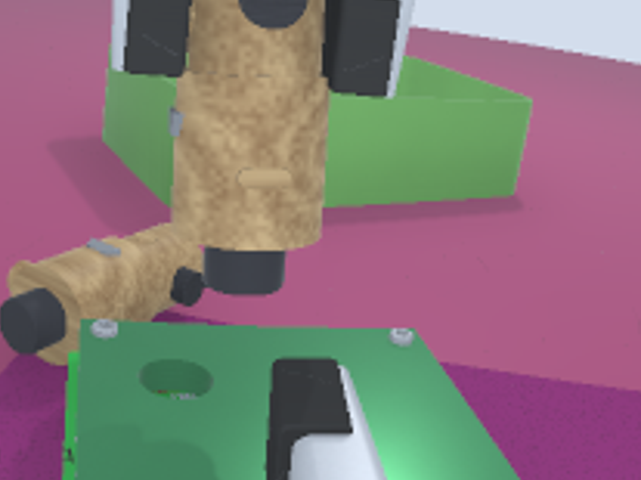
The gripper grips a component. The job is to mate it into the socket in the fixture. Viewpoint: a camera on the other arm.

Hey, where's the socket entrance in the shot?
(176, 378)
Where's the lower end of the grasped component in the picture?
(243, 283)
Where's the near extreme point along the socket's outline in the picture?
(172, 398)
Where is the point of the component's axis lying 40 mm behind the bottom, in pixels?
(254, 62)
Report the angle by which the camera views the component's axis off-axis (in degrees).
72°
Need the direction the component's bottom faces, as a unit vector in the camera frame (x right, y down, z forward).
[-0.04, 0.99, 0.17]
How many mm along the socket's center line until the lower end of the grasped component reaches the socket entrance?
24.7 mm
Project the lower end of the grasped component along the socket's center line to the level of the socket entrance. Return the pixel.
(227, 396)
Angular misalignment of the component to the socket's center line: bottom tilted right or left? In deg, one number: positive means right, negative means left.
+4
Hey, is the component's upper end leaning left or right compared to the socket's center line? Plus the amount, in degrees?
left, 4°
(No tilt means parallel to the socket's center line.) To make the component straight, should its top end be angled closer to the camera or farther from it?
It should be angled closer to the camera.
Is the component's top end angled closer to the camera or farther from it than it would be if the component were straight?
It's angled farther from the camera.
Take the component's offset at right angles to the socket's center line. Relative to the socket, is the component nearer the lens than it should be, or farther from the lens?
Nearer
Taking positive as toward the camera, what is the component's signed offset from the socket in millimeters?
+4.6 mm
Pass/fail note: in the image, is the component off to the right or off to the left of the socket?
Off to the right
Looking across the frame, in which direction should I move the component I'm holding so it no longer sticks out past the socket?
To the left.
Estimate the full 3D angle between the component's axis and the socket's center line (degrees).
8°
